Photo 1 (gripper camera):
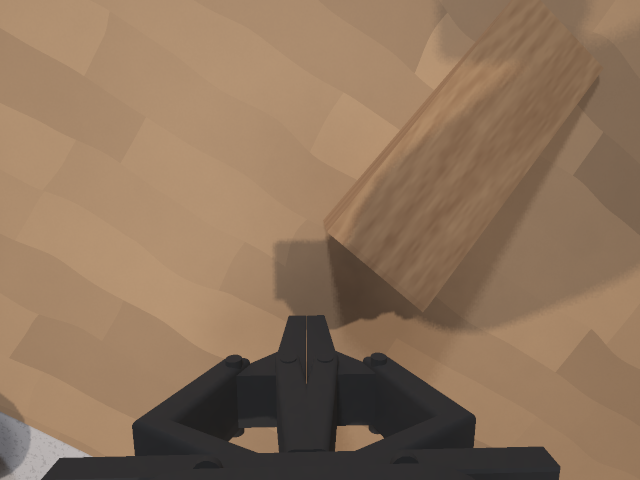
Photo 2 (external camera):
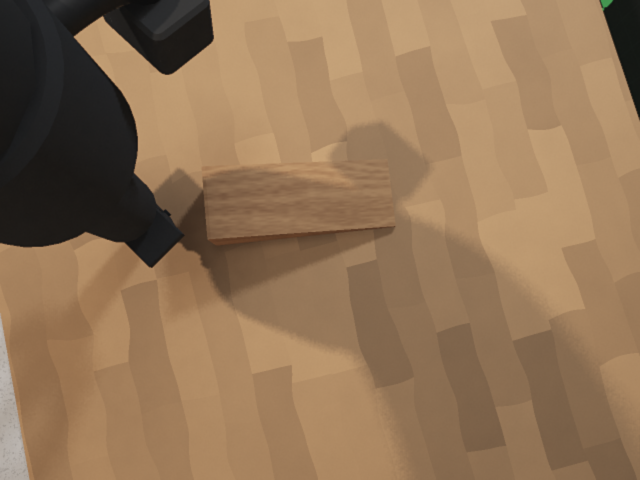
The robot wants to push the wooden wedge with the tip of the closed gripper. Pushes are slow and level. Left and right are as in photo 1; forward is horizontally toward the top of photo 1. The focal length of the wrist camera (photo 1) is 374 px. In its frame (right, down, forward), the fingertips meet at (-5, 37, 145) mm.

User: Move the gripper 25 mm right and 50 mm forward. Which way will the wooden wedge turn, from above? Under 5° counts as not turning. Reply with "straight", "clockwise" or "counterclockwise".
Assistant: clockwise

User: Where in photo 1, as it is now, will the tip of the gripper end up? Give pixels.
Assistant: (374, 205)
